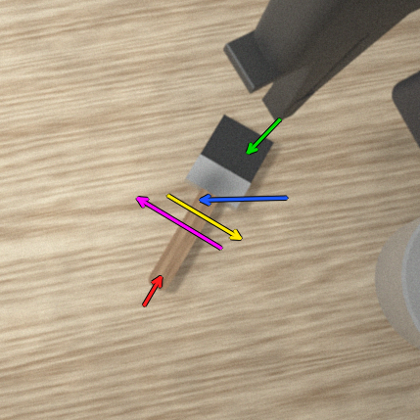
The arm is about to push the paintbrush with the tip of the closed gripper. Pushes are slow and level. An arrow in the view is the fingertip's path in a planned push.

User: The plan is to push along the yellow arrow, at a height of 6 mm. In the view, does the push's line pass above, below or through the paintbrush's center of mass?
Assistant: Below it

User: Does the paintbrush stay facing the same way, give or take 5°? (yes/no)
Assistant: no
